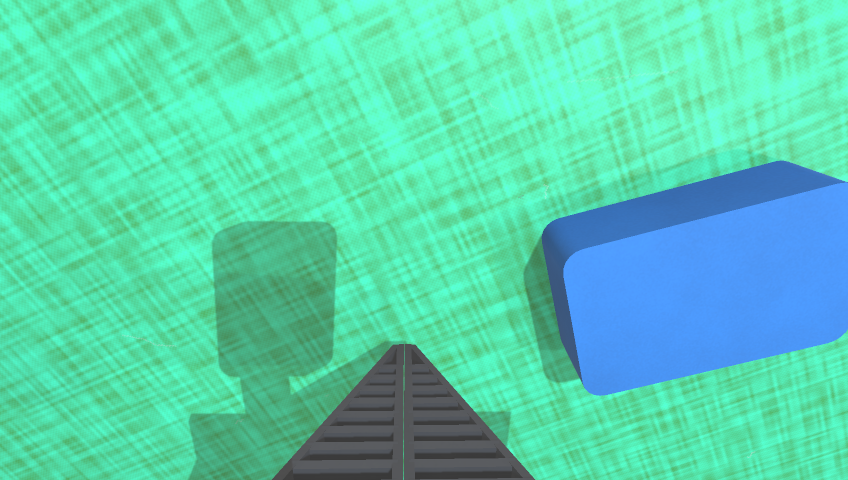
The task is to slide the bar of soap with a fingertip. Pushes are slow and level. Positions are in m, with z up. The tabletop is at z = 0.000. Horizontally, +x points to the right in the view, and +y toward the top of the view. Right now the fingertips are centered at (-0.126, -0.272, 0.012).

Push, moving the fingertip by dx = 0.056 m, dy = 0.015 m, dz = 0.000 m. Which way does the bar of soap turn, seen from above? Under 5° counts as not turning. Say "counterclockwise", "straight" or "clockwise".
straight

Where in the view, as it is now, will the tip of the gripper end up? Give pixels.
(585, 309)

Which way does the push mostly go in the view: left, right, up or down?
right
